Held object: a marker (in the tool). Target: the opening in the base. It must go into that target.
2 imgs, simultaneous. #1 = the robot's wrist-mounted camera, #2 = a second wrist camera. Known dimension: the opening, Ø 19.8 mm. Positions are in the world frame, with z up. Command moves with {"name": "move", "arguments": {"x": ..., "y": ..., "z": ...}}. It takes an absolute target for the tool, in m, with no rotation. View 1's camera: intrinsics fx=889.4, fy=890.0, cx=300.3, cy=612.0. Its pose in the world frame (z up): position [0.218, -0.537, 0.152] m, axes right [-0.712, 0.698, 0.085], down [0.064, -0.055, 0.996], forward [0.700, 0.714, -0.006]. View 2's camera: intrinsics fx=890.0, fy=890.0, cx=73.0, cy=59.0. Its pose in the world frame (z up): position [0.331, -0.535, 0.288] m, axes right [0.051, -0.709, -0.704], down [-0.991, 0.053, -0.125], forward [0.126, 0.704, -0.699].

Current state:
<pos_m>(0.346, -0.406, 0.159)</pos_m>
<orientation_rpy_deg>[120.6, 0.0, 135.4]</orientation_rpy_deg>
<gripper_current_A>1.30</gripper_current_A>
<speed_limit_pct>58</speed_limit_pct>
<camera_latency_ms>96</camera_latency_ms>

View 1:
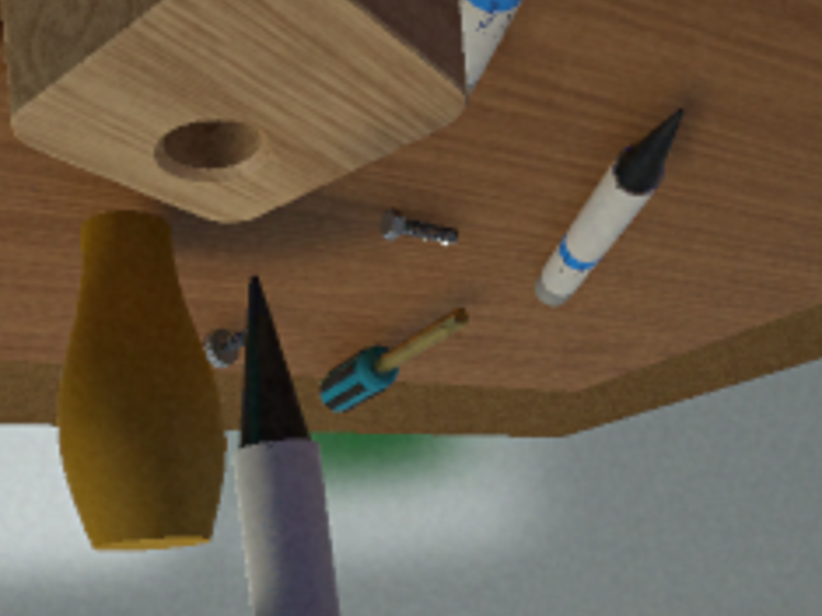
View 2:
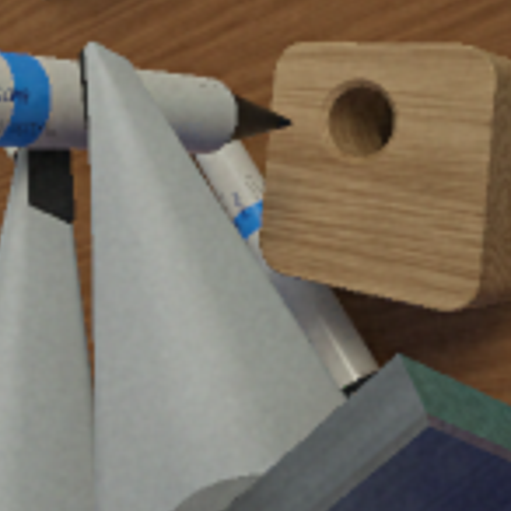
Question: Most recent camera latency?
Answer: 96 ms
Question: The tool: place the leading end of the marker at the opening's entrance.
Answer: {"name": "move", "arguments": {"x": 0.348, "y": -0.412, "z": 0.135}}
